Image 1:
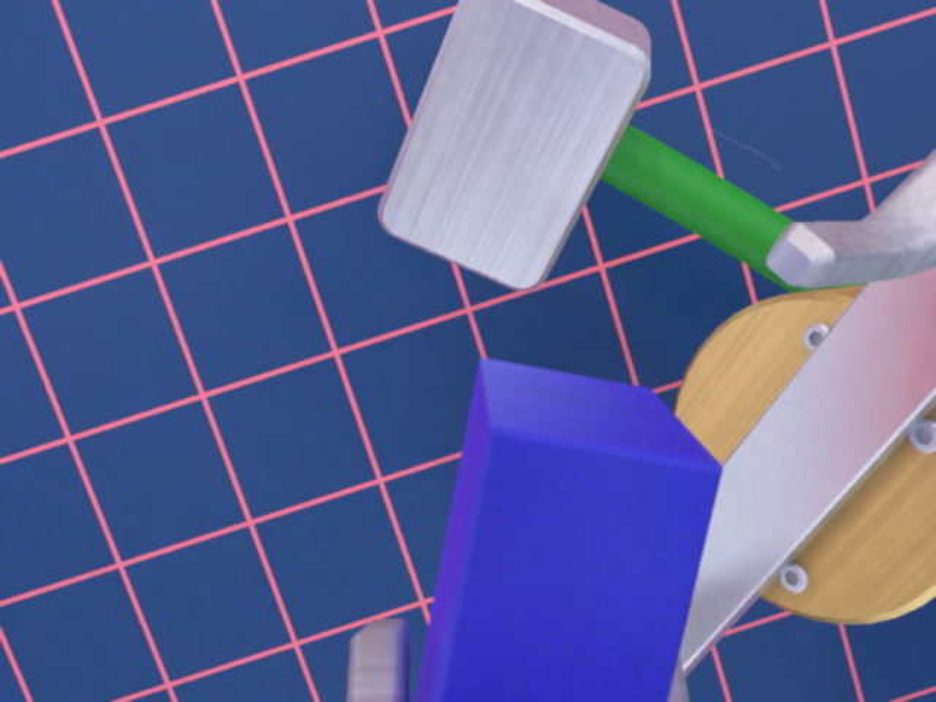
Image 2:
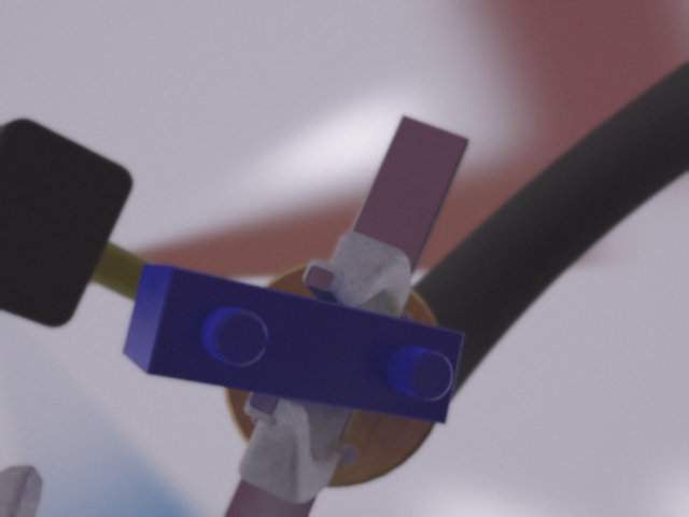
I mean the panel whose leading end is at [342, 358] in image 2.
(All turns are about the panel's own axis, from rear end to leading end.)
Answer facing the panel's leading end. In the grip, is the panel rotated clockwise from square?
No
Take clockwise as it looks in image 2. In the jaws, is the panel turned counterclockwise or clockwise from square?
Counterclockwise
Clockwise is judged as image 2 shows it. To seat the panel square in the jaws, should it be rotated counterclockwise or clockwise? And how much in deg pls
13° clockwise
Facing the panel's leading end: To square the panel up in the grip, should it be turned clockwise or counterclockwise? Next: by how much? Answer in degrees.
13° clockwise
